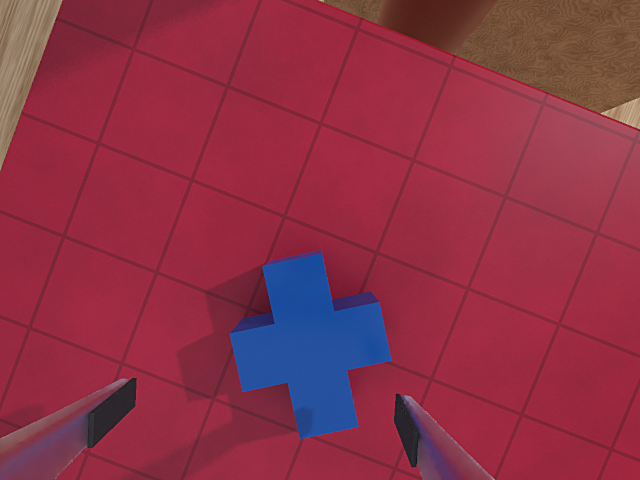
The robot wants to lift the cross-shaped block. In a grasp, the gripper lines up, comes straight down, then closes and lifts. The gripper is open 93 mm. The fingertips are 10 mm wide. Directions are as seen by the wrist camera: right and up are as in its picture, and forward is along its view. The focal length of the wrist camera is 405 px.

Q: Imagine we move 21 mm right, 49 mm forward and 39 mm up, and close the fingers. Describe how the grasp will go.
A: It's held firmly, and lifts cleanly.
